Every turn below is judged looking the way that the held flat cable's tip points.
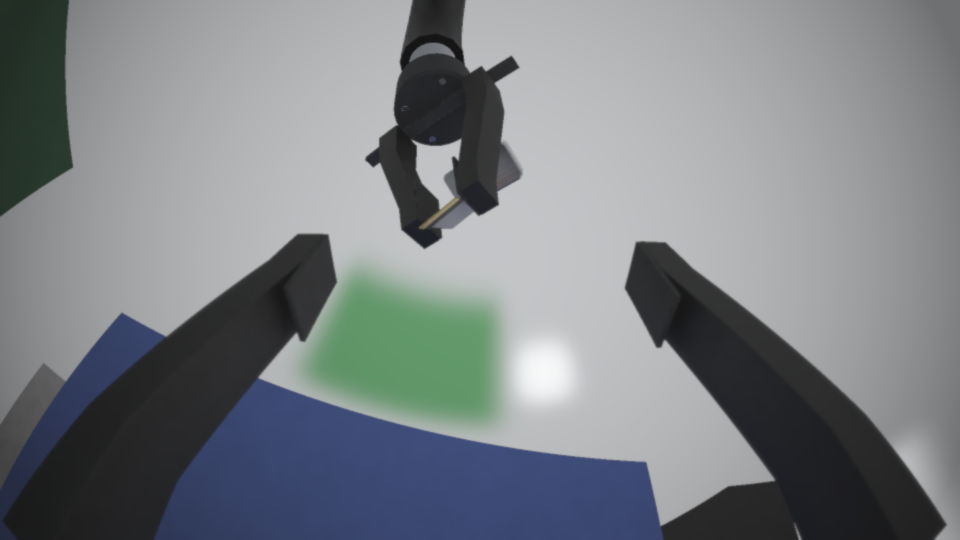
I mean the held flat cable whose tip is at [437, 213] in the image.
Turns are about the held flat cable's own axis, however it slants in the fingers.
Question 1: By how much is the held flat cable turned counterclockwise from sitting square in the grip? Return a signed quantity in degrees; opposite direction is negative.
-7.3
